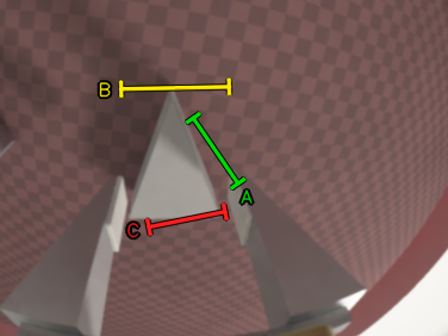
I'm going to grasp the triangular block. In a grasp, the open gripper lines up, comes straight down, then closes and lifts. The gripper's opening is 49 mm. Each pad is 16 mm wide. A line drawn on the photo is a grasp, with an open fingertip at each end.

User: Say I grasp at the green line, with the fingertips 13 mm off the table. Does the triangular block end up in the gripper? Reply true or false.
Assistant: false
